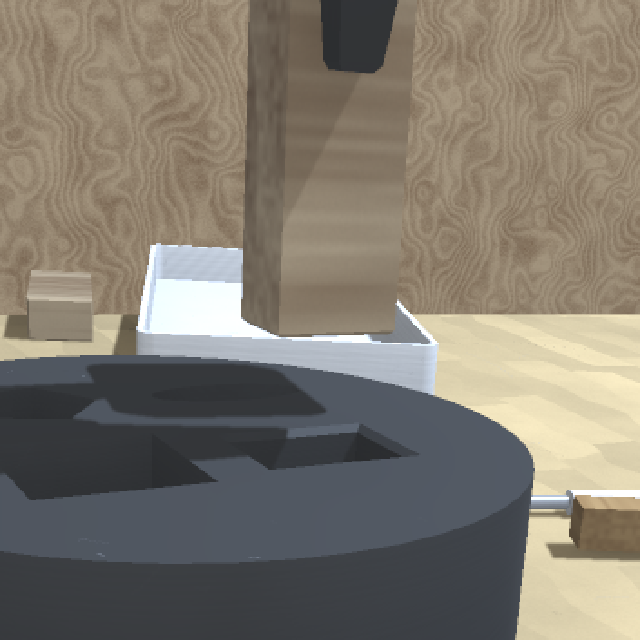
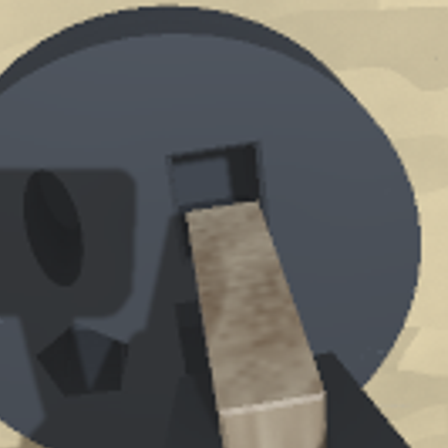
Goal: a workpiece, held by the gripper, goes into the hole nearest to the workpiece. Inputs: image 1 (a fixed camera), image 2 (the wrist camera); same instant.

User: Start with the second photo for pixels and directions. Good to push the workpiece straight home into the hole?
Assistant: Yes. It's lined up and straight, so slide it straight in.
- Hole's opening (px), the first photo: x=318, y=444
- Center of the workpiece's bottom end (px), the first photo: x=317, y=328
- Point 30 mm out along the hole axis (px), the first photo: x=325, y=302
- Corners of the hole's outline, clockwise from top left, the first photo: x=225, y=435, x=357, y=425, x=410, y=453, x=273, y=466
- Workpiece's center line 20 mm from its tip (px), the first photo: x=322, y=228
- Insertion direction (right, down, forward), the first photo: [-0.08, 0.94, 0.33]
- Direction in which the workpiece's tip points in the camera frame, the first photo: [-0.08, 0.94, 0.34]
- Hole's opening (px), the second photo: x=220, y=205
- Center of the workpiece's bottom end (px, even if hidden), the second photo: x=227, y=251
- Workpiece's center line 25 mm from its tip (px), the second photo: x=240, y=305
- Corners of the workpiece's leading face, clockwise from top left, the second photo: x=189, y=213, x=254, y=202, x=262, y=287, x=201, y=296
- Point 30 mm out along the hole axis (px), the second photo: x=233, y=258
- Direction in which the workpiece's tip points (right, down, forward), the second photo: [-0.01, -0.33, 0.94]
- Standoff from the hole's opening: 25 mm
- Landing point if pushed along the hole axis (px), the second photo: x=216, y=208
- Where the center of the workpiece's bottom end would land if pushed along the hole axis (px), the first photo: x=312, y=443
